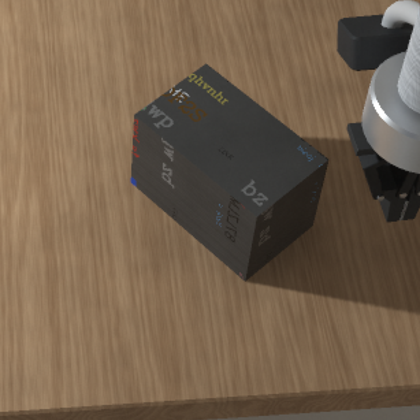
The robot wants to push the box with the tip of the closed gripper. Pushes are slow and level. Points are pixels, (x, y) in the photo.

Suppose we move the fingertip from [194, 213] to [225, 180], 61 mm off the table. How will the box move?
It slides, and turns counterclockwise by about 15° (seen from above).
